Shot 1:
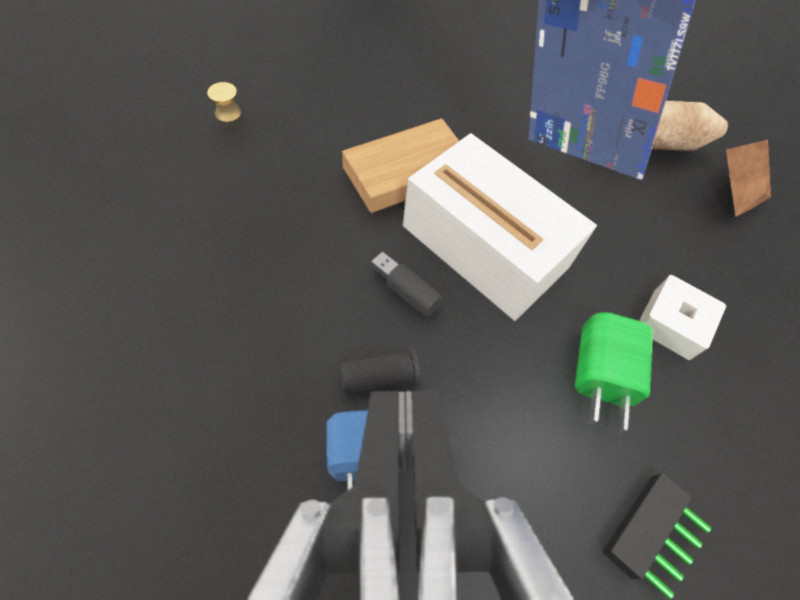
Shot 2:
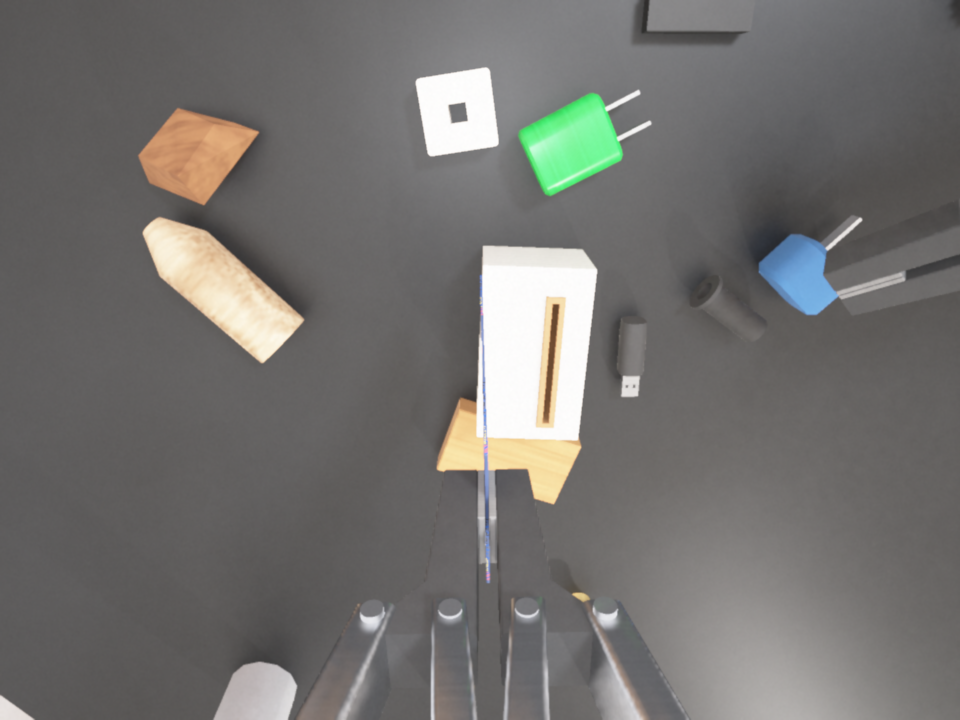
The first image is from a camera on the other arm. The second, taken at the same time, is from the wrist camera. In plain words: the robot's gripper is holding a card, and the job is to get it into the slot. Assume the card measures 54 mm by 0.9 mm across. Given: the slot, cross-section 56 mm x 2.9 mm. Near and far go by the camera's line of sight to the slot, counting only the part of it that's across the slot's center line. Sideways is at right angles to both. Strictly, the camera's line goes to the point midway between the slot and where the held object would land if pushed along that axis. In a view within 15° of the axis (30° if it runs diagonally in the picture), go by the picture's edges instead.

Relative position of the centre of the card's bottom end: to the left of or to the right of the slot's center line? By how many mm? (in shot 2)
left, 25.4 mm
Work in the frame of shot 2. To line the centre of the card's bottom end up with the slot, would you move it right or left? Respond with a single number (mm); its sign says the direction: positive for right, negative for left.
25.4
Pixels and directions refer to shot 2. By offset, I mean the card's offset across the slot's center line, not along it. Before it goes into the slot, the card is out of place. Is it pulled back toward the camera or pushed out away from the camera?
Pulled back
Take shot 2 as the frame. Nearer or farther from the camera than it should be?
nearer
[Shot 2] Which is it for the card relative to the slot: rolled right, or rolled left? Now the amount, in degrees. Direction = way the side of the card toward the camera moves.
left, 3°
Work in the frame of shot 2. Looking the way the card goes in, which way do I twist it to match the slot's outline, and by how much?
Clockwise, 3°
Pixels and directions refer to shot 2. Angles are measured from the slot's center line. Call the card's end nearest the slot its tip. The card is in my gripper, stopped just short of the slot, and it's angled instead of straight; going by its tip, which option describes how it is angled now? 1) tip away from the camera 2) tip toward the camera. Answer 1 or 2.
2
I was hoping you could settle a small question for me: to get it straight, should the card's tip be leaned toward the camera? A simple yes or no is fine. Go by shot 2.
No
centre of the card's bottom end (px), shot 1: (582, 158)
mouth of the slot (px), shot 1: (487, 203)
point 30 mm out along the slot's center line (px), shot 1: (502, 157)
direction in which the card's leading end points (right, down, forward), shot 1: [0.13, 0.62, 0.78]
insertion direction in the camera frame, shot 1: [-0.06, 0.48, 0.87]
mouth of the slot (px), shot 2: (550, 366)
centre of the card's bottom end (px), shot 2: (482, 337)
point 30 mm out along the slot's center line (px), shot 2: (558, 397)
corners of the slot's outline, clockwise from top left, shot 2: (552, 304), (559, 304), (548, 423), (542, 423)
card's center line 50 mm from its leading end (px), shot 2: (484, 430)
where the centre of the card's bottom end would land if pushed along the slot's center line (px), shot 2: (482, 316)
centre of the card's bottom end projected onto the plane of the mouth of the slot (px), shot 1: (562, 196)
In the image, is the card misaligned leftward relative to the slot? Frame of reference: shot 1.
No
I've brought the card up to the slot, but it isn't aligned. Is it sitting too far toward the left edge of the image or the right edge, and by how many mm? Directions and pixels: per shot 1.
The right edge, 31.0 mm
